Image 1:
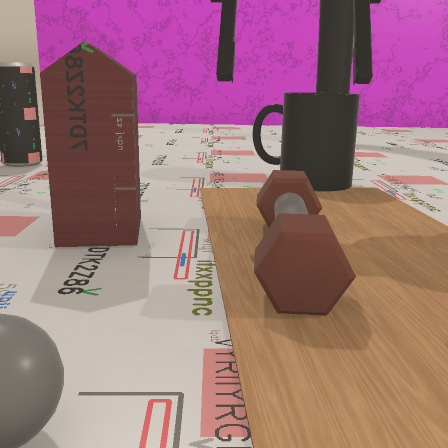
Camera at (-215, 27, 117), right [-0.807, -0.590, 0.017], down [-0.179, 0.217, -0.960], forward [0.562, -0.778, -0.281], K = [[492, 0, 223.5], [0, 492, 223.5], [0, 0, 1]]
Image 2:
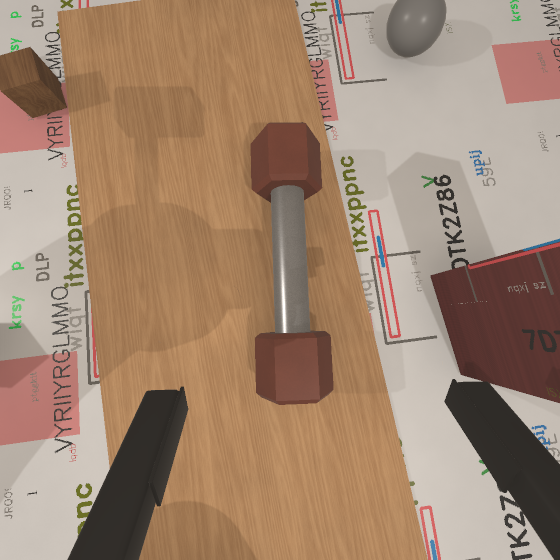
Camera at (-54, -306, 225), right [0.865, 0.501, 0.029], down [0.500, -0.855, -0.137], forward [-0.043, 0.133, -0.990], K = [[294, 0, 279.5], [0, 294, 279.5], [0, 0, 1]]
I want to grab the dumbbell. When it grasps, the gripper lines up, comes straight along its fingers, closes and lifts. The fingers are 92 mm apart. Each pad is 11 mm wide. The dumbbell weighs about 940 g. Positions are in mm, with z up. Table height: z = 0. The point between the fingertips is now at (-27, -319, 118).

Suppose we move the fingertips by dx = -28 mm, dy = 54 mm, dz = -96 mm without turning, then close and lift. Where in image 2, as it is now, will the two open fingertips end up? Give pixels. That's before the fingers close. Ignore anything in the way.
(233, 270) and (364, 268)

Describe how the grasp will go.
It's held firmly, and lifts cleanly.
